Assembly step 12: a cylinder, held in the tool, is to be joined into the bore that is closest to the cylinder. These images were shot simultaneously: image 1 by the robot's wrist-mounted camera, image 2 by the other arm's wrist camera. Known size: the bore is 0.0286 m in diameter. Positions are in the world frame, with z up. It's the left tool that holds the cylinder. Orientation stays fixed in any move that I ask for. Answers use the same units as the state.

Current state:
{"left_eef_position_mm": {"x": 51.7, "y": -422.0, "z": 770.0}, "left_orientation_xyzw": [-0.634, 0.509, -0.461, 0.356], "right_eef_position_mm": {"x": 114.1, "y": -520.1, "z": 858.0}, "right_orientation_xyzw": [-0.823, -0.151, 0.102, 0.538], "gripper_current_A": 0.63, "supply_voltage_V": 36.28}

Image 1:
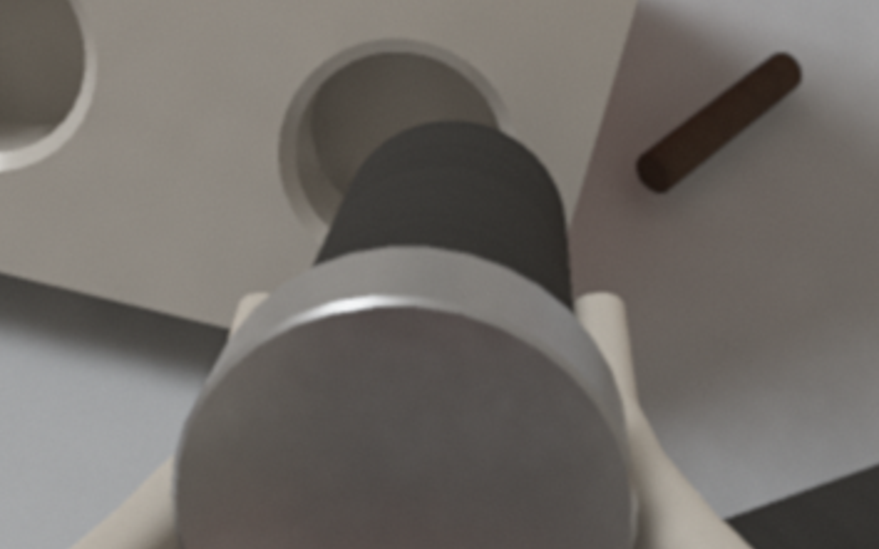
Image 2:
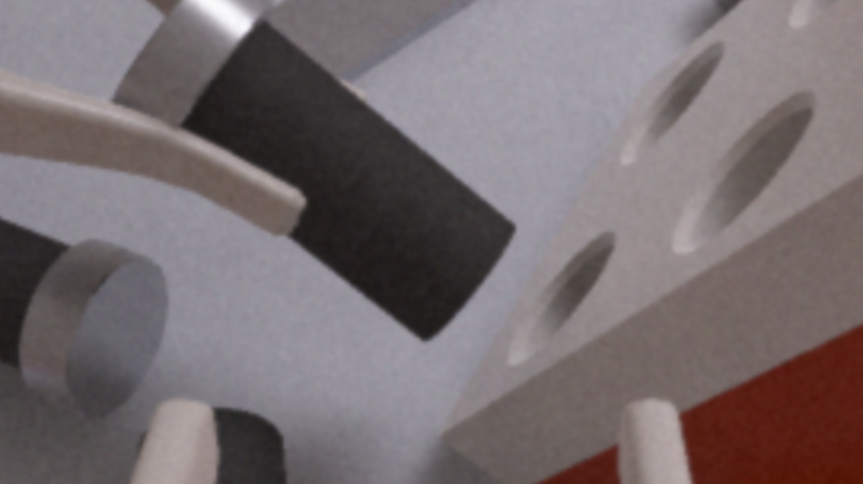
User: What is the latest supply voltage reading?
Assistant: 36.28 V

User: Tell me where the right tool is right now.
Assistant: {"x": 114.1, "y": -520.1, "z": 858.0}
